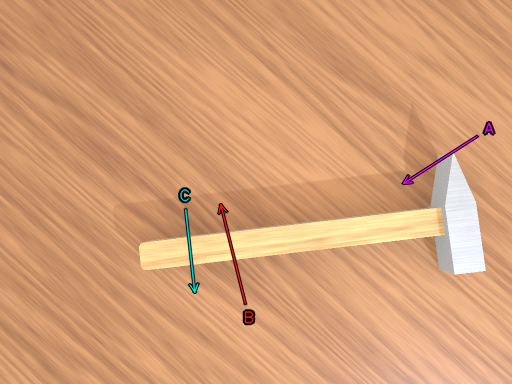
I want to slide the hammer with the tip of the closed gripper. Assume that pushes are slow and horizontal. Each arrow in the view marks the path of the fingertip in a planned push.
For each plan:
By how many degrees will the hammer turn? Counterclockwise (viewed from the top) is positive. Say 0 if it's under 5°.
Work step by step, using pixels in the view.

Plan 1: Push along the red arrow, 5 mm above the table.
Center of mass: (431, 225)
Path: (245, 303) to (220, 204)
Looking along the push, its line passes 140 mm left of the center of mass.
Pushing on the left turns it clockwise.
Answer: -21
